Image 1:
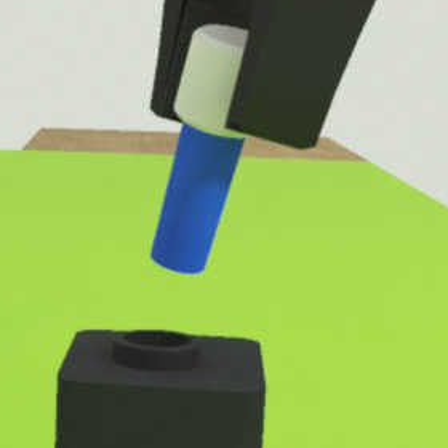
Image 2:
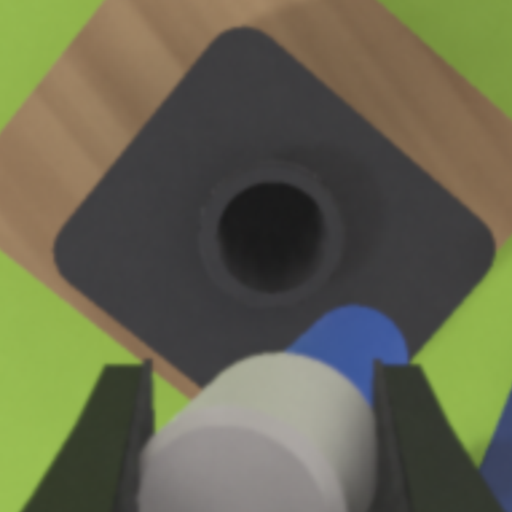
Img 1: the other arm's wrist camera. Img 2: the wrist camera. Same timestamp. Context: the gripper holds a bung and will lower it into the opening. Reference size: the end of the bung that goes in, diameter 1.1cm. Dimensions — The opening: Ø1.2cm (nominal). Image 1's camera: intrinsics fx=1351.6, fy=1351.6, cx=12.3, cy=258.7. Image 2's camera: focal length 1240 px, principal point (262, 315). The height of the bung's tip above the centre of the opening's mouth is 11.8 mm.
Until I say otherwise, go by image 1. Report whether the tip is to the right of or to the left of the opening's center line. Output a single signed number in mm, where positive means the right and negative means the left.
3.0

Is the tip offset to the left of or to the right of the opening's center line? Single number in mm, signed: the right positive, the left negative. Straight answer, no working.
3.0

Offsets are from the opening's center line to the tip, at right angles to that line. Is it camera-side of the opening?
No.

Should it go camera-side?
Yes.

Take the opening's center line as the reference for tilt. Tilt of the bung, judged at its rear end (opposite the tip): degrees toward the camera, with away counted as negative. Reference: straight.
13°

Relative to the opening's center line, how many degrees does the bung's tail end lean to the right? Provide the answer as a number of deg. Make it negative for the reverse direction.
12

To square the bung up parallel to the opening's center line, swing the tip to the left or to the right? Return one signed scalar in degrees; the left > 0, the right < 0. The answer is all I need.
-12
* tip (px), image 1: (177, 261)
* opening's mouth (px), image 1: (157, 338)
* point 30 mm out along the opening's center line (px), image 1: (164, 167)
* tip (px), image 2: (356, 356)
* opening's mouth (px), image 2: (272, 237)
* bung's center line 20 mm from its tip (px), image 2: (309, 418)
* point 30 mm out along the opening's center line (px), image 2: (288, 295)
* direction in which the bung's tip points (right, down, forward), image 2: [0.27, -0.23, 0.94]
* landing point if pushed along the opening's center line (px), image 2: (344, 329)
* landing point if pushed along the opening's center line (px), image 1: (174, 324)

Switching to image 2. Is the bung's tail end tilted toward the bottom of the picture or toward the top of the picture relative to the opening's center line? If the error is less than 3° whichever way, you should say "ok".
ok

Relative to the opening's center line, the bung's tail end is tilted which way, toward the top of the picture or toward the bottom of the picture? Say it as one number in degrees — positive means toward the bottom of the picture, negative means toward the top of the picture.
1
